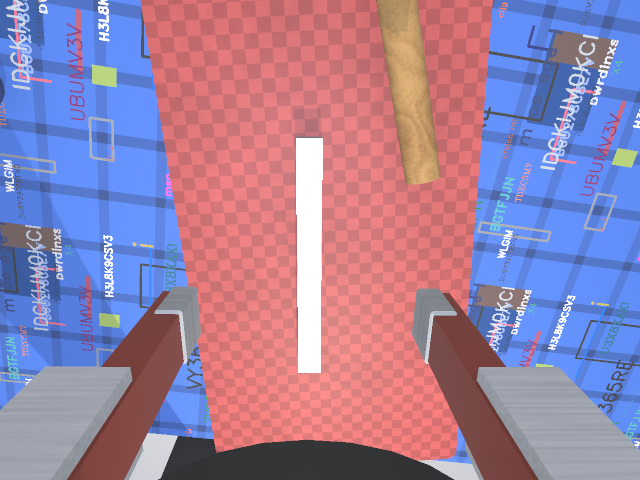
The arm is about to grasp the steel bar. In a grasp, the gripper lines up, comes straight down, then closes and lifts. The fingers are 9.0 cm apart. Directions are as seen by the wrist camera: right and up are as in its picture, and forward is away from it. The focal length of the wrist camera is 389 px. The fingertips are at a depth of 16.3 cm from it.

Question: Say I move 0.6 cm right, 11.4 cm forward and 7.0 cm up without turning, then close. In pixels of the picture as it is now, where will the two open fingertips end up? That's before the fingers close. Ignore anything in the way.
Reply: (258, 183) and (384, 185)

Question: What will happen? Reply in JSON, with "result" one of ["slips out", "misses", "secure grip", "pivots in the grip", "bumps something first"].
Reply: {"result": "misses"}
